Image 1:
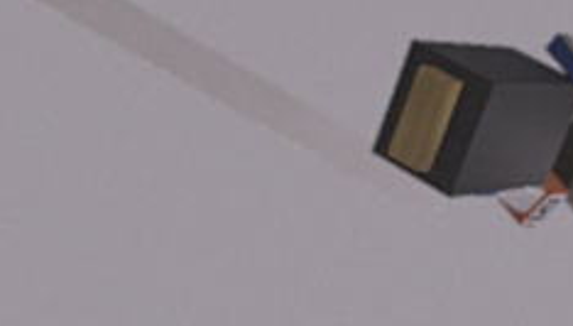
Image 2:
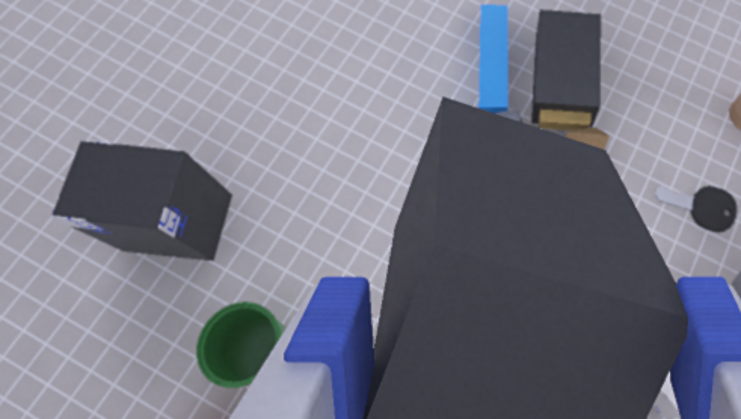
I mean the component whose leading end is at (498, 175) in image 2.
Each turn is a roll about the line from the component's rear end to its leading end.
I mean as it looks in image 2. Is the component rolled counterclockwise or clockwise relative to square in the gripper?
Clockwise

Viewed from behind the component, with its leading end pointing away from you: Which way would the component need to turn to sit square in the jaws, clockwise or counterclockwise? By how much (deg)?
Counterclockwise, 20.8 degrees

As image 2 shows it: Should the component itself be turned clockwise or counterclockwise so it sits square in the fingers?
Counterclockwise
